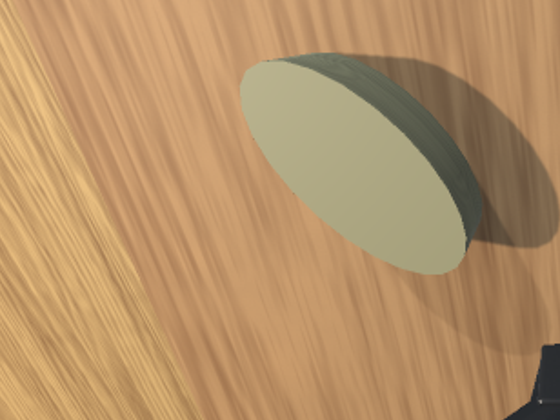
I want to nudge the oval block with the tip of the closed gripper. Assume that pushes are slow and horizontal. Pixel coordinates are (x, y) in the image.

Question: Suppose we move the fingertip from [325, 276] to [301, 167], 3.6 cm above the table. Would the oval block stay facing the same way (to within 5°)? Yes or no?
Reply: No
